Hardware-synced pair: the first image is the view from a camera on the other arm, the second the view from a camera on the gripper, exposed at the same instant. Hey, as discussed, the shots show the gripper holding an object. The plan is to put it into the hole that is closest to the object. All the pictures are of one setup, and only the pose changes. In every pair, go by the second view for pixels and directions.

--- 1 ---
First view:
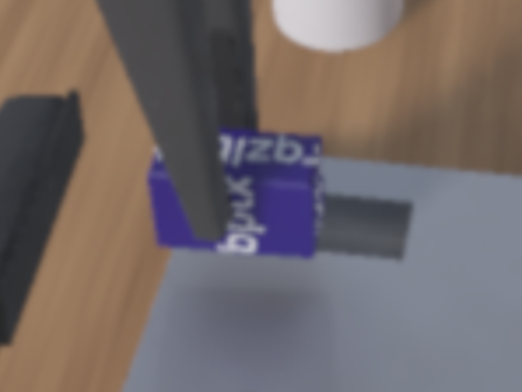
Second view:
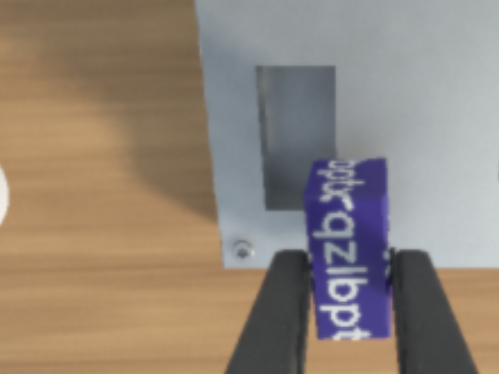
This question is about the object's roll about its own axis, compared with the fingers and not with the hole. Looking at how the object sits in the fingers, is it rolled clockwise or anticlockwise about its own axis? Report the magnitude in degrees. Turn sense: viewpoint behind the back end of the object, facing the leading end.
Anticlockwise, 3°
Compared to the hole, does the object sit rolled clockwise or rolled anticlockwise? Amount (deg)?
Anticlockwise, 3°
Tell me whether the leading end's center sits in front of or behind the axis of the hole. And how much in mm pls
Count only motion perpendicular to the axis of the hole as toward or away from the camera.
Behind, 14.7 mm
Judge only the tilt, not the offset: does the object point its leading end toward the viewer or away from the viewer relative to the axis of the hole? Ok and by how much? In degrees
Away, 1°
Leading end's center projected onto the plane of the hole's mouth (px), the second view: (354, 208)

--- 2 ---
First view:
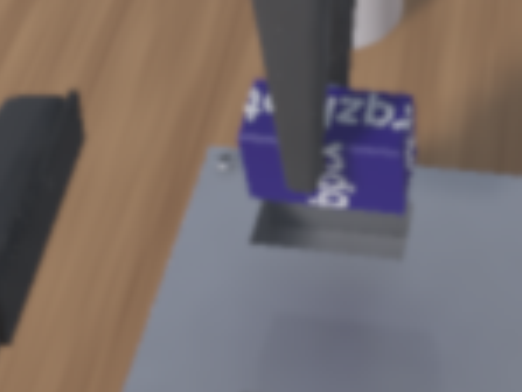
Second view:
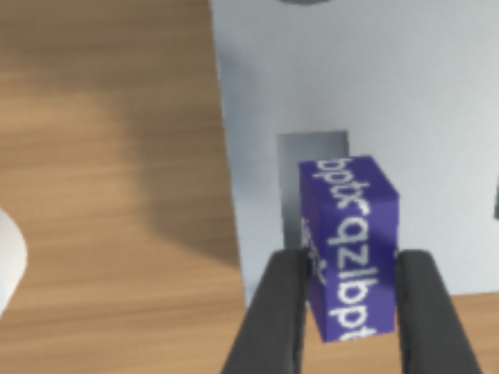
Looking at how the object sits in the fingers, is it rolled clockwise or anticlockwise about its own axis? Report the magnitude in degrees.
0°
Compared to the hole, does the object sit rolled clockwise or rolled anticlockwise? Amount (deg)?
Clockwise, 1°
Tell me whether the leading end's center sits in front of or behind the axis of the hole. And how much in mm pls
In front, 1.3 mm
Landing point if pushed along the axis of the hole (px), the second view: (328, 190)
